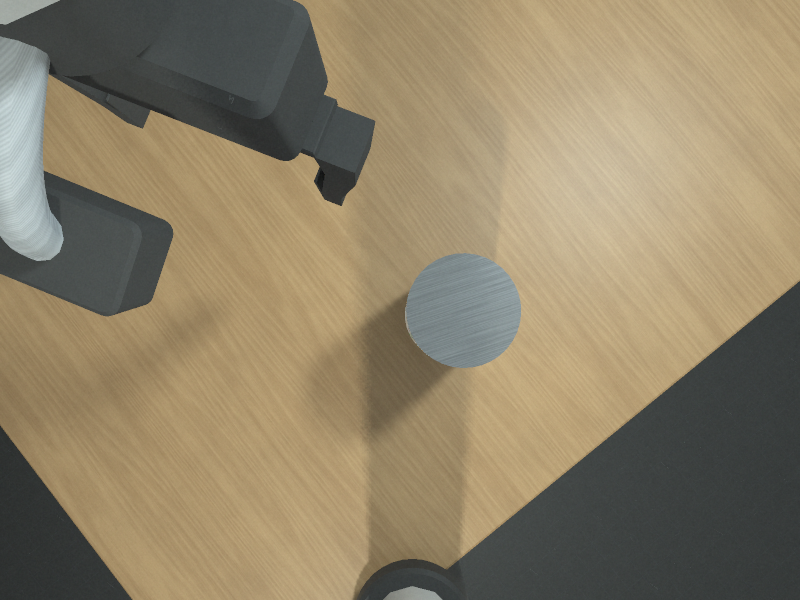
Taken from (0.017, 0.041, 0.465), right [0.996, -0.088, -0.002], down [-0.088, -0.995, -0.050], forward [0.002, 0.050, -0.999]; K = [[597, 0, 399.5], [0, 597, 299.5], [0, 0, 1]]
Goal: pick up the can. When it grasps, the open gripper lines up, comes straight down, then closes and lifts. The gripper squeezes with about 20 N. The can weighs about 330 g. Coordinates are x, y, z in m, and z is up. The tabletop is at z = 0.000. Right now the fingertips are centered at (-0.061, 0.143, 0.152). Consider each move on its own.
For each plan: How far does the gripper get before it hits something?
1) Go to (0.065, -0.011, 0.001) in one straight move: About 0.067 m
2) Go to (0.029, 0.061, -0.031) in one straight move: About 0.085 m
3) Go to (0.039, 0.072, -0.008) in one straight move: About 0.082 m
